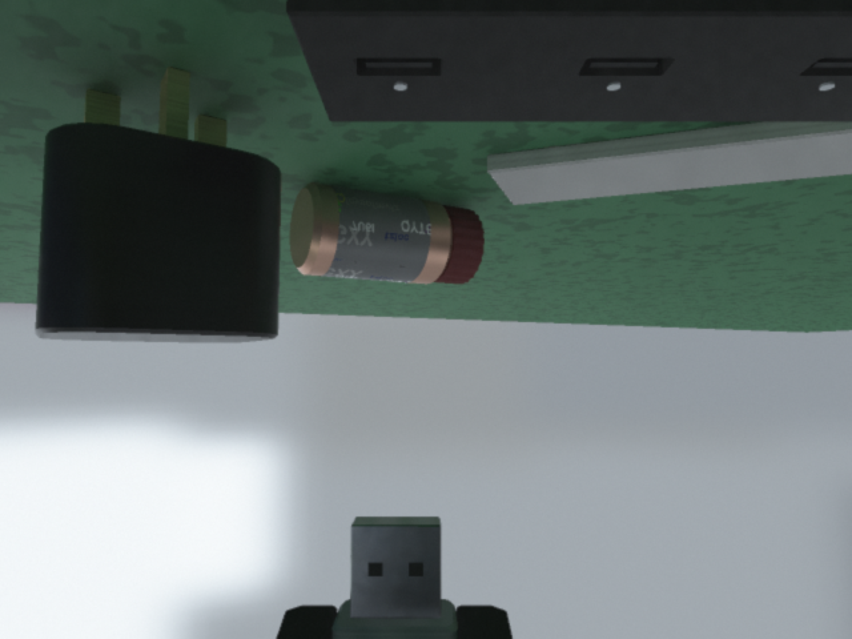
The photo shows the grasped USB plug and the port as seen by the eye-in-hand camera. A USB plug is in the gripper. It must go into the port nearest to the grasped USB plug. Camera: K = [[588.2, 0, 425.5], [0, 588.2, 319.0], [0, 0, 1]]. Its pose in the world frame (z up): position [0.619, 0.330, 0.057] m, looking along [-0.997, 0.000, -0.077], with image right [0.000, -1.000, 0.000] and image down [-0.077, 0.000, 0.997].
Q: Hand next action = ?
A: It's lined up and straight, so push it straight in.

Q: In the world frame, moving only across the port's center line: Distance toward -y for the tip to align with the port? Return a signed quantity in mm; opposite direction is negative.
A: 0

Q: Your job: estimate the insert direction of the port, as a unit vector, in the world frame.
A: [0.00, 0.00, -1.00]

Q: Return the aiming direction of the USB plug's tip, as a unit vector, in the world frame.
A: [0.00, 0.00, -1.00]

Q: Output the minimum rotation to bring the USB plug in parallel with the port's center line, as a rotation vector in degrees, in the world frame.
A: [0, 0, 0]

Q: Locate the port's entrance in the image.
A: [398, 67]

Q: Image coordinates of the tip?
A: [396, 520]

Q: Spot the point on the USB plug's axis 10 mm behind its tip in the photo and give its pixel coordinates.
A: [396, 596]

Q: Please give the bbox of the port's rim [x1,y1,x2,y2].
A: [352, 58, 442, 75]

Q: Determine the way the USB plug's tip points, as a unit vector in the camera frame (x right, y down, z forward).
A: [0.00, -1.00, 0.08]

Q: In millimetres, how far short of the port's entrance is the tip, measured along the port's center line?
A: 64 mm

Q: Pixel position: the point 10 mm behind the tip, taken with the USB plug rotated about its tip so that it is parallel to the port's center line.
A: [396, 596]

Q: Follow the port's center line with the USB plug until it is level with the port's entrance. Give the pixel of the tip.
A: [398, 67]
